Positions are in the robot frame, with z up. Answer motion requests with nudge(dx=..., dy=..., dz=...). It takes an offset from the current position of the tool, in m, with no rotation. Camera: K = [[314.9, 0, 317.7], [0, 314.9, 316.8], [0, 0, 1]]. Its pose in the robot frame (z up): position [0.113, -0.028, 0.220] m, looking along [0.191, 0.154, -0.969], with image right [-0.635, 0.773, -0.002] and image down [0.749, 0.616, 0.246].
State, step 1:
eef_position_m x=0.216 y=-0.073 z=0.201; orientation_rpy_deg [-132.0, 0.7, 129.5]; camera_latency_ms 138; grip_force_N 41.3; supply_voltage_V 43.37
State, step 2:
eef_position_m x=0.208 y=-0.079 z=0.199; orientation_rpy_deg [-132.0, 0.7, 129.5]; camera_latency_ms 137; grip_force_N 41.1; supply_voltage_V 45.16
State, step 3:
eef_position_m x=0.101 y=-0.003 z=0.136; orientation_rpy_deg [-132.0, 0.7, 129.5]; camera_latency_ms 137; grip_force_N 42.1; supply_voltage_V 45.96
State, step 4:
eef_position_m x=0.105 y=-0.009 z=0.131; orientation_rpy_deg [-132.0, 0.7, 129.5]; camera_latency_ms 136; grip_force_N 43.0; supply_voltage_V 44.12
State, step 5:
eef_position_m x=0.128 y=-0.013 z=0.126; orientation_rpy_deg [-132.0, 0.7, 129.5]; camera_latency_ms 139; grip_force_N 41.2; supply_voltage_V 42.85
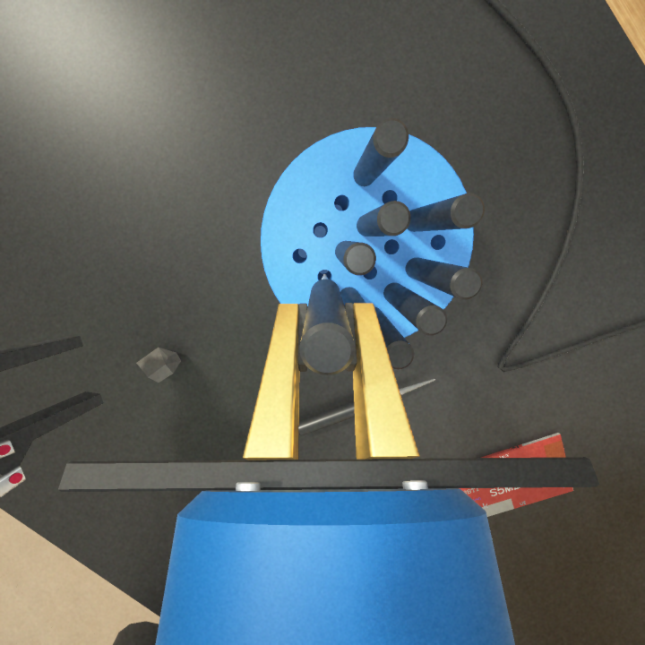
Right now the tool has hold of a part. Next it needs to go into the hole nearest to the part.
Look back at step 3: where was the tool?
x=0.101 y=-0.003 z=0.136

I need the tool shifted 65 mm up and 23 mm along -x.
nudge(dx=-0.023, dy=0.000, dz=0.065)

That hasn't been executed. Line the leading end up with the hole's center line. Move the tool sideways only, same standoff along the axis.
nudge(dx=0.001, dy=0.000, dz=0.000)
